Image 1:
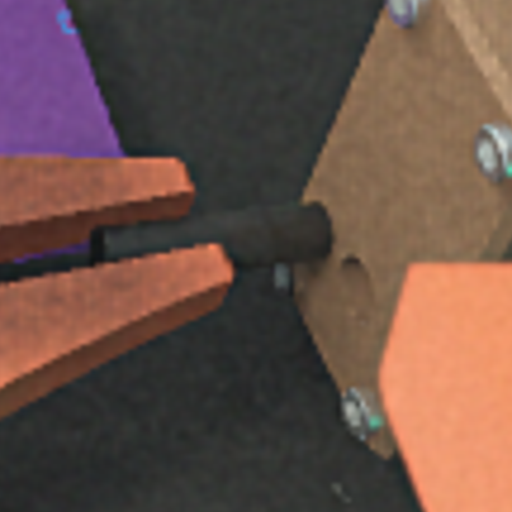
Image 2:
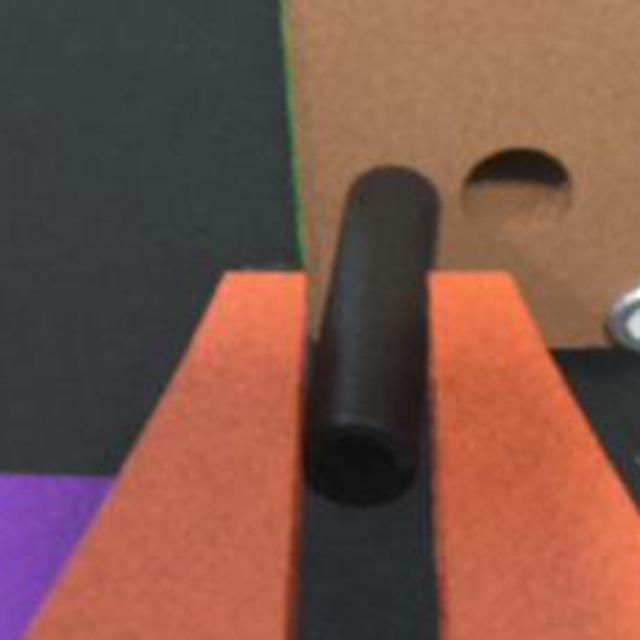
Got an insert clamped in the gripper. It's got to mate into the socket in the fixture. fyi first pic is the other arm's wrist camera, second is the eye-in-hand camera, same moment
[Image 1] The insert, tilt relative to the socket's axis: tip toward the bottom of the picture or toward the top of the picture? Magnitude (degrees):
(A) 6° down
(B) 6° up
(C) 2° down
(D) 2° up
A
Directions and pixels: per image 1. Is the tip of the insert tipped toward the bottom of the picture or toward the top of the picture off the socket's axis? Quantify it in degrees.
Down, 6°
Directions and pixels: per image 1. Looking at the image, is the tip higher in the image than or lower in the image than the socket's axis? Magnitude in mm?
Higher, 8.2 mm
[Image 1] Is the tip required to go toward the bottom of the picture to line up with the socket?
Yes
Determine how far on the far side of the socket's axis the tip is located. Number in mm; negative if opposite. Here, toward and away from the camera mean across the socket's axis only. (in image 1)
5.2
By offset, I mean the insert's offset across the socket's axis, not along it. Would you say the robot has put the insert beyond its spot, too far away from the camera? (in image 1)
Yes
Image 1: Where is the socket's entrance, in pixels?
[356, 289]
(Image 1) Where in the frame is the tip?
[319, 231]
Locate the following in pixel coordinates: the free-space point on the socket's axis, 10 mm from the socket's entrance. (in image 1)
[282, 305]
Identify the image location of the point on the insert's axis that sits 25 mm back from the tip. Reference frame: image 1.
[132, 252]
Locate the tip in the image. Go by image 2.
[393, 206]
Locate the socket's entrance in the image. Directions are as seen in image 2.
[517, 194]
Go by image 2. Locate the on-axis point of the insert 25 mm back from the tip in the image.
[363, 417]
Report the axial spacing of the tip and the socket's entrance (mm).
0.5 mm
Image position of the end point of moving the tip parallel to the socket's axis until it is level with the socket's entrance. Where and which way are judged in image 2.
[392, 202]
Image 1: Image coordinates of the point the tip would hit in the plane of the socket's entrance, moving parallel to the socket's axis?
[323, 230]
